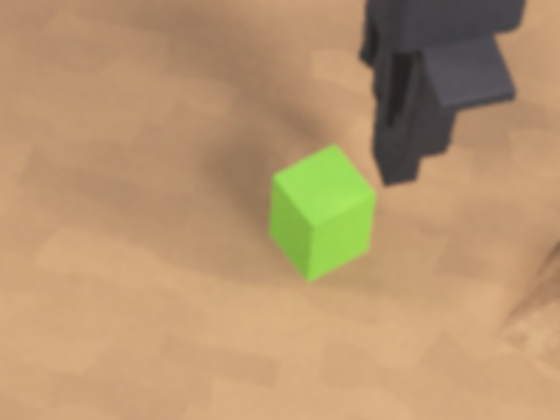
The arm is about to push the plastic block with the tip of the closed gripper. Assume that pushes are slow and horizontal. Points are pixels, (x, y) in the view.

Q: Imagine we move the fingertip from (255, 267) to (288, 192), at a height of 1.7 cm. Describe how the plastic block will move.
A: It slides, and turns clockwise by about 25° (seen from above).
